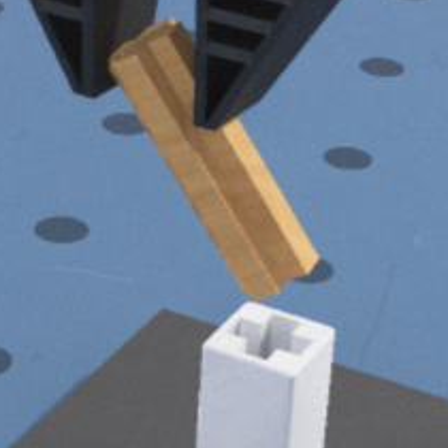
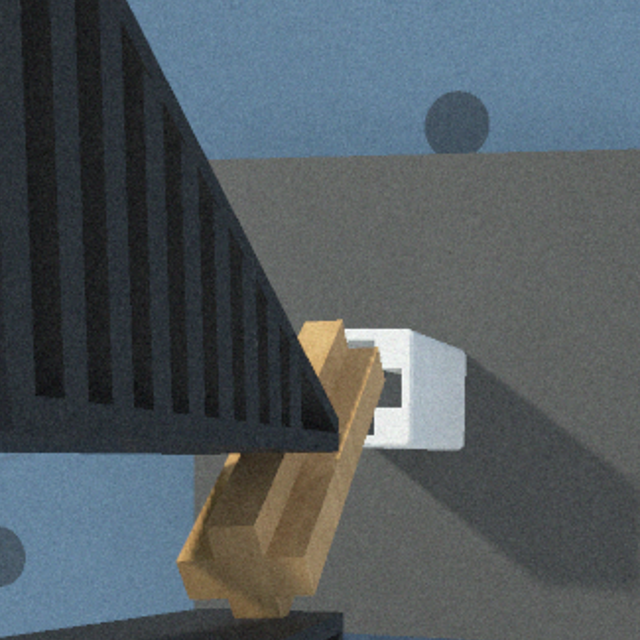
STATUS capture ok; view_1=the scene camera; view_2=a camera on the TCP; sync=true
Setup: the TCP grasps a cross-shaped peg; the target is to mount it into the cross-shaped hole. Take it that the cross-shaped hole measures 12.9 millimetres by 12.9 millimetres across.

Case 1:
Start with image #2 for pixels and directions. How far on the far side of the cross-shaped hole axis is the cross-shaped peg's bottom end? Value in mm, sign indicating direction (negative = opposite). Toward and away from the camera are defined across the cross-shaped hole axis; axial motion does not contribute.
-1
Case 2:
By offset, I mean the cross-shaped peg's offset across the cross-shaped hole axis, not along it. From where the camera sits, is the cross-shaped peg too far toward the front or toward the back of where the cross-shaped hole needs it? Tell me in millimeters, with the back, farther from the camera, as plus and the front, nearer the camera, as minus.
-1 mm
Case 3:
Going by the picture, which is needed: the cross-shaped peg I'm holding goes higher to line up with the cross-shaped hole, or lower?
lower
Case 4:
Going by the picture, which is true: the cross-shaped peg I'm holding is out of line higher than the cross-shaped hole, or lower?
higher
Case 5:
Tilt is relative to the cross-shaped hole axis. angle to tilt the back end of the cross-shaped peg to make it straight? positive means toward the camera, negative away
-15°
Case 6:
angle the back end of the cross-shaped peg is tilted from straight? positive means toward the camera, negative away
+15°
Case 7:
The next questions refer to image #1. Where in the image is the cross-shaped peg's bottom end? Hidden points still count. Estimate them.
[281, 275]
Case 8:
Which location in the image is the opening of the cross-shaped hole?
[269, 336]
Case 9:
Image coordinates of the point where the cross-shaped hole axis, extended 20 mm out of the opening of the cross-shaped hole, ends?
[279, 223]
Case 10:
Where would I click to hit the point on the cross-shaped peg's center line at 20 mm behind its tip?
[216, 166]
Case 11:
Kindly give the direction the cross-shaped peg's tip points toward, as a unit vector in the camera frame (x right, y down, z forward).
[0.47, 0.83, 0.29]
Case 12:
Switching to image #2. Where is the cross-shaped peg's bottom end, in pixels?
[333, 366]
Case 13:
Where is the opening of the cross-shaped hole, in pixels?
[355, 387]
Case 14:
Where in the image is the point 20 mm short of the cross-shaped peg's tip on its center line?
[297, 452]
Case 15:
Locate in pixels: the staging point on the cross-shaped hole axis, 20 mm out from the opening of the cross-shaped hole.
[295, 375]
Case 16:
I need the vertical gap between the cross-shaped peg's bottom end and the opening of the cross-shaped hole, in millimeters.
12
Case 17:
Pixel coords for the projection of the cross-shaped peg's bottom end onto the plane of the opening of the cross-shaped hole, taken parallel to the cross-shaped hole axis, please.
[367, 374]
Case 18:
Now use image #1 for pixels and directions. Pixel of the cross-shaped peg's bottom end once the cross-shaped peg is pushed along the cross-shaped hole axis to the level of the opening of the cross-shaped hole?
[275, 344]
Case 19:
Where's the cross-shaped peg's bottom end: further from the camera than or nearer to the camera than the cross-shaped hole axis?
Nearer
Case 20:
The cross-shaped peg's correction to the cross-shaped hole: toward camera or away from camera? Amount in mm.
Away from camera, 2 mm.
